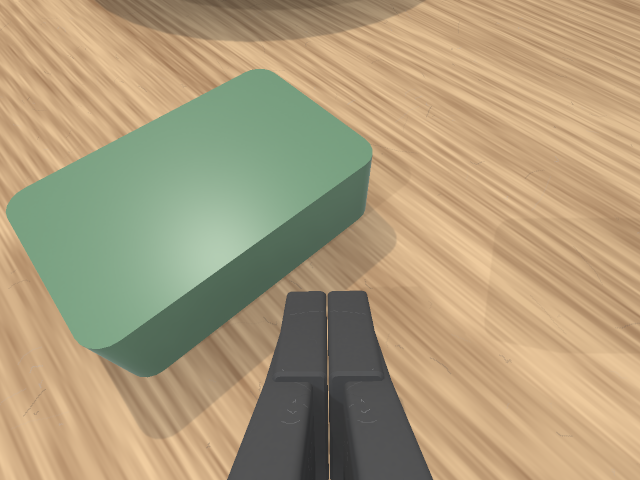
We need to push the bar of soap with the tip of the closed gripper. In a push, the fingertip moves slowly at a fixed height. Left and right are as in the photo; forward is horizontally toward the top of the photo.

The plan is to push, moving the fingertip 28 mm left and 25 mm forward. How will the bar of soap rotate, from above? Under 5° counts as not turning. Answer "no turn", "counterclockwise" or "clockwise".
clockwise

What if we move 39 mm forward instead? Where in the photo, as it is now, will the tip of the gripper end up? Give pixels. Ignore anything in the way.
(326, 196)
